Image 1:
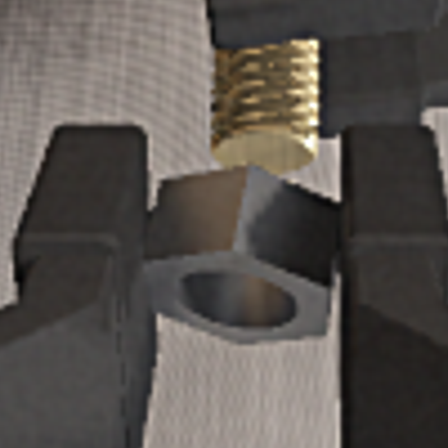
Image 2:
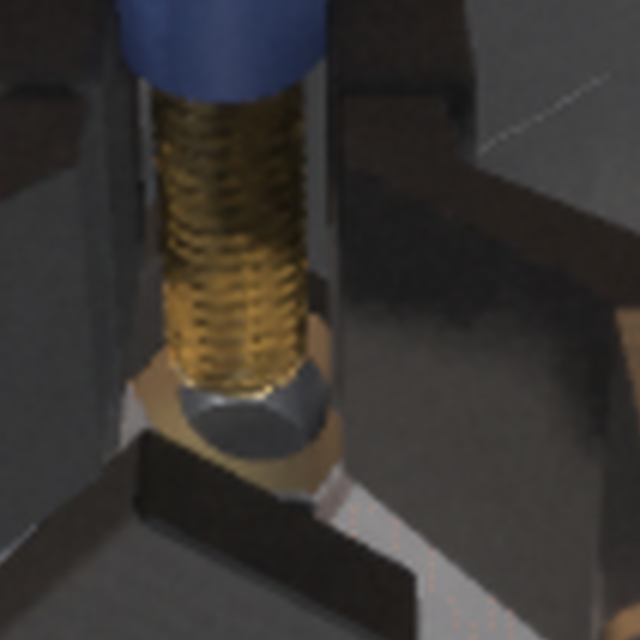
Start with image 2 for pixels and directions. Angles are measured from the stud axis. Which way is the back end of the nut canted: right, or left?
It's canted left.
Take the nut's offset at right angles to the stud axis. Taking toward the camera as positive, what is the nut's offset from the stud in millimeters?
-0.9 mm
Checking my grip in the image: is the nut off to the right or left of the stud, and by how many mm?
Right, 1.1 mm
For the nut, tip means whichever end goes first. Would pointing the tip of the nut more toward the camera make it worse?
Yes
